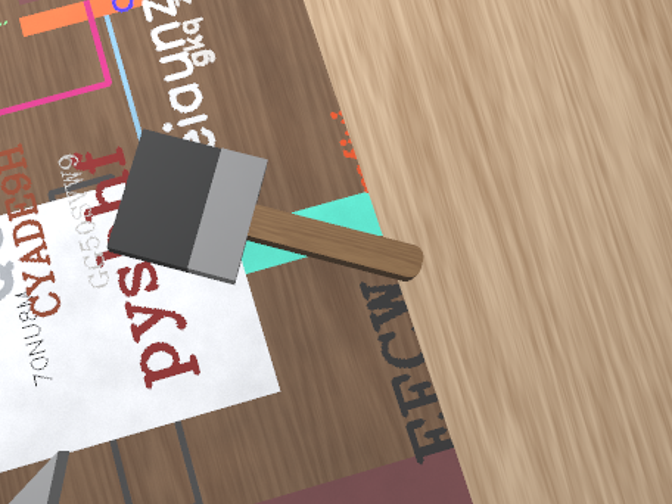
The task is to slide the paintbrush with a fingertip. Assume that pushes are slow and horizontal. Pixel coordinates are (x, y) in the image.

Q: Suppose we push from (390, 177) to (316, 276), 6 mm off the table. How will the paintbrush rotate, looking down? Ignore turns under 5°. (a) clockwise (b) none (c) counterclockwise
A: a
